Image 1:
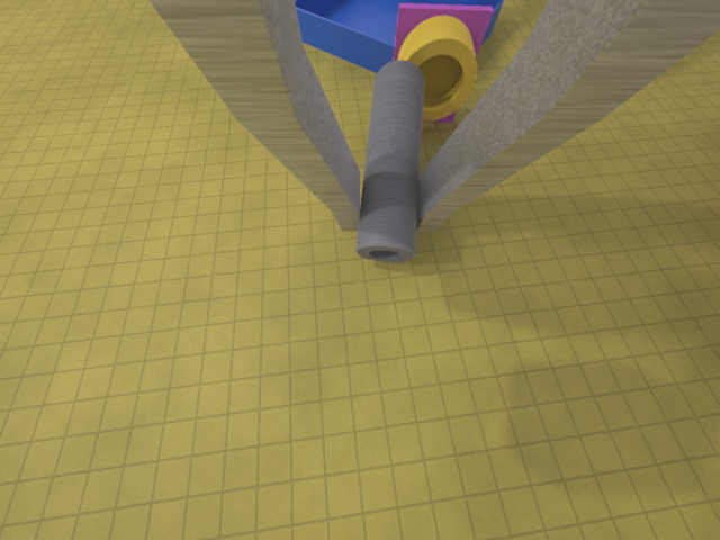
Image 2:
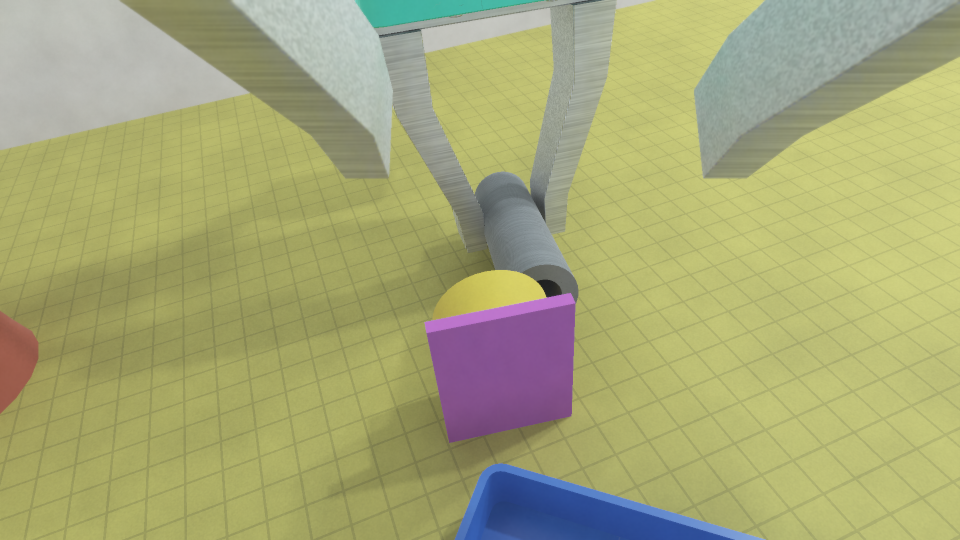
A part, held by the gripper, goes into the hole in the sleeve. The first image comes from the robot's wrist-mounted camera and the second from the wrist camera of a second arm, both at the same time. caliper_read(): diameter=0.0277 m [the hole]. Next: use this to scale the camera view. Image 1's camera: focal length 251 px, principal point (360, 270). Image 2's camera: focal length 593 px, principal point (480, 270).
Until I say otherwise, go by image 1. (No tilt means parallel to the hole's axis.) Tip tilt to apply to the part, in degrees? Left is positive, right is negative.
+5°
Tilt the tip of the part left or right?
Left
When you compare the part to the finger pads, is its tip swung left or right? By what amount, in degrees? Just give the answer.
6° right
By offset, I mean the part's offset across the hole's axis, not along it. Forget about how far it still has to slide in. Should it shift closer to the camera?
No
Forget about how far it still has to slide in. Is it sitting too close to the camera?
Yes
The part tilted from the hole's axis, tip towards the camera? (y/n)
Yes
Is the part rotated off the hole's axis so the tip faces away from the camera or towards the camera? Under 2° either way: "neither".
Towards
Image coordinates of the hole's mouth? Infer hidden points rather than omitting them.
(435, 85)
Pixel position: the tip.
(398, 85)
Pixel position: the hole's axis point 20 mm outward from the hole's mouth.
(438, 110)
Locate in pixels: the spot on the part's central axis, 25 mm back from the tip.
(395, 126)
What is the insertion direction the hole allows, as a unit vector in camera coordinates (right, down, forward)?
[0.06, -0.92, 0.39]
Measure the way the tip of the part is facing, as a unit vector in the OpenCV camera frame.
[0.10, -0.97, 0.21]
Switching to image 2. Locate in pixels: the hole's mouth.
(490, 314)
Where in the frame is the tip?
(542, 296)
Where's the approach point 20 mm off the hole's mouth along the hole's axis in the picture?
(479, 277)
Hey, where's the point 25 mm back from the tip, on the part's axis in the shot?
(528, 262)
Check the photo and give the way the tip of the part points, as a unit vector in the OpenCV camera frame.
[0.13, 0.49, -0.86]
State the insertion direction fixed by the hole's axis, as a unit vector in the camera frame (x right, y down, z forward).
[0.19, 0.64, -0.75]
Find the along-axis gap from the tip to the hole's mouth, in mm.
2.6
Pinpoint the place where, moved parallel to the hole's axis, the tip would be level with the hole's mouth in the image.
(544, 301)
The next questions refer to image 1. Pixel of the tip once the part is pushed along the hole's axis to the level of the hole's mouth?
(398, 82)
